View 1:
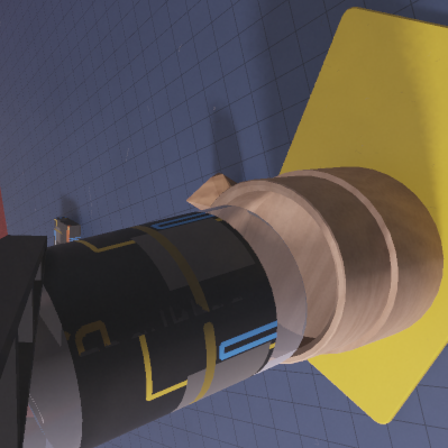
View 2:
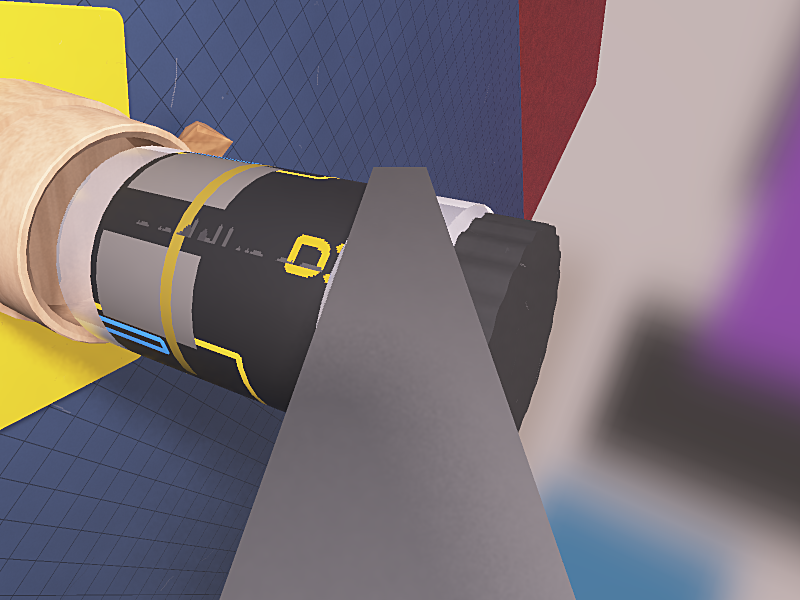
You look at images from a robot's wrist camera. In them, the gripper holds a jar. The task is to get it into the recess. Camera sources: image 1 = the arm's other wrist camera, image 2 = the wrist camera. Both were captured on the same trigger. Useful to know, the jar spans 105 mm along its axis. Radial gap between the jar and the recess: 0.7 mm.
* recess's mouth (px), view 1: (258, 271)
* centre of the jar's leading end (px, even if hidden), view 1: (242, 283)
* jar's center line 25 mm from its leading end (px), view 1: (182, 304)
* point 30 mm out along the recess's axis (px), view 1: (191, 285)
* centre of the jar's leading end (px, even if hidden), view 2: (148, 247)
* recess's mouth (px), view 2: (131, 238)
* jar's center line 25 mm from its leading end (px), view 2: (217, 267)
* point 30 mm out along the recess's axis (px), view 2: (212, 272)
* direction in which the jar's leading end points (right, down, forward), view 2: [-0.88, -0.24, 0.42]
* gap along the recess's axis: 9.8 mm
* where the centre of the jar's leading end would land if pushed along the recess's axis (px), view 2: (122, 236)
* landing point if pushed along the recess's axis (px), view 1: (262, 279)
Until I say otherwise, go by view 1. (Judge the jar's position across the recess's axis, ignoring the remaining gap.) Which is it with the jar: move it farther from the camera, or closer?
Move it farther from the camera, 1.0 mm.
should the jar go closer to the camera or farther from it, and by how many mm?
farther from the camera, 1.0 mm
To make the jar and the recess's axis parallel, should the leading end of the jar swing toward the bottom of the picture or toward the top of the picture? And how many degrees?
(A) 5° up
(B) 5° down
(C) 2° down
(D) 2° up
B
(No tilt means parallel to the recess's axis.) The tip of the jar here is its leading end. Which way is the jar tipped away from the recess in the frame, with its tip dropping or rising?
rising
